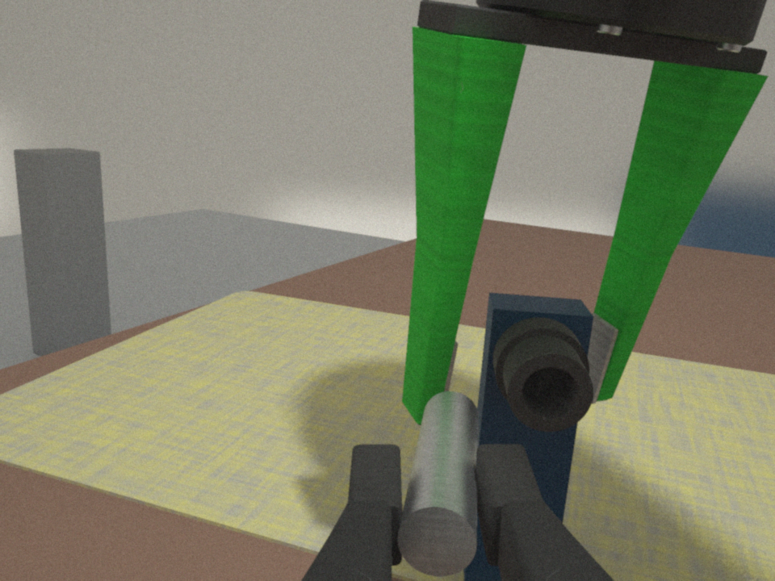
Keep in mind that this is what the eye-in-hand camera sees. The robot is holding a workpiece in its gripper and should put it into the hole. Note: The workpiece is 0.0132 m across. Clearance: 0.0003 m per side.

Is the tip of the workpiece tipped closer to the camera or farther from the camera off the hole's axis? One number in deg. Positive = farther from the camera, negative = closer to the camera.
2
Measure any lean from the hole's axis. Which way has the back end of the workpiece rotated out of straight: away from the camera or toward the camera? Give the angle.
Toward the camera, 2°
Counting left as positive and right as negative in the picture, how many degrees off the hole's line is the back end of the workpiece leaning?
3°
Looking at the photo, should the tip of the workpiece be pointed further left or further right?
It should be pointed further left.
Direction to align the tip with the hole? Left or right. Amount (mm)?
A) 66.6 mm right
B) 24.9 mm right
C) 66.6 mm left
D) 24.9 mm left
B
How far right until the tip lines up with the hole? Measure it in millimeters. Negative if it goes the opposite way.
24.9
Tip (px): (451, 416)
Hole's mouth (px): (550, 393)
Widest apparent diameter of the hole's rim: 56 px
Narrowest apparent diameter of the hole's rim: 50 px
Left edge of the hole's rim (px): (522, 398)
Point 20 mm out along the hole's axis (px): (564, 430)
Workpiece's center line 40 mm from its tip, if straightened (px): (453, 516)
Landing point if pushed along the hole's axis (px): (450, 397)
